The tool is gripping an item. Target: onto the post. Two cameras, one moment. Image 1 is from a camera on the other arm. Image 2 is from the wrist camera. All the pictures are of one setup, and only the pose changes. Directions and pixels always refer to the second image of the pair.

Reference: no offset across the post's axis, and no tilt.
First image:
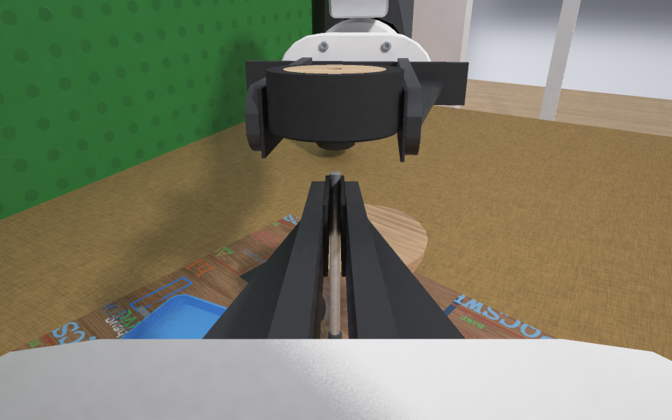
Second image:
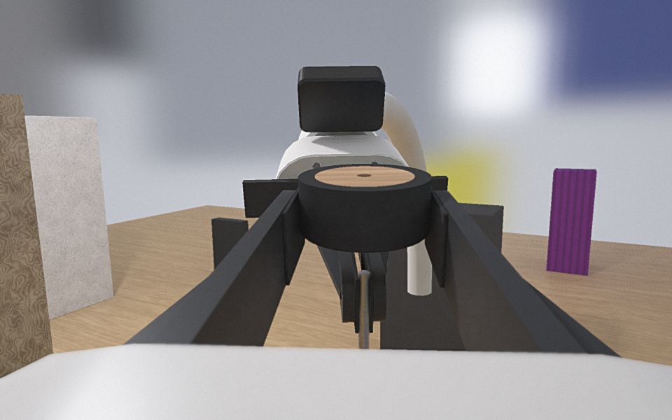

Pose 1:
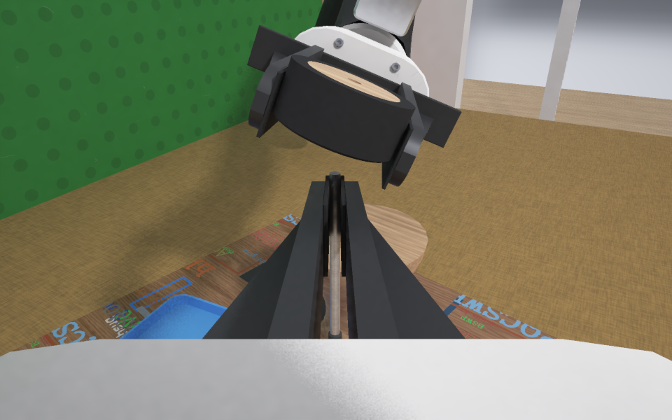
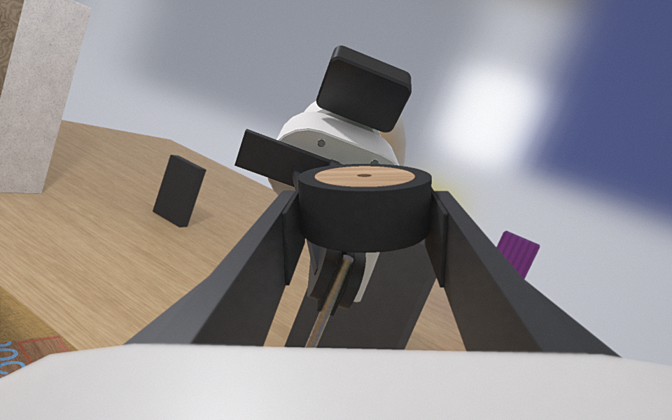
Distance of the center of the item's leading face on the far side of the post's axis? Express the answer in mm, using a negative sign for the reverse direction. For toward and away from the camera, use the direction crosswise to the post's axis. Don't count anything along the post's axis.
-3.5

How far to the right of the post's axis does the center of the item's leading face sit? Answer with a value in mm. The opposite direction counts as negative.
1.3

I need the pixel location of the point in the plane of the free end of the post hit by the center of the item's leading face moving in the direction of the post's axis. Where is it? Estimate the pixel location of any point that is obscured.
(350, 262)
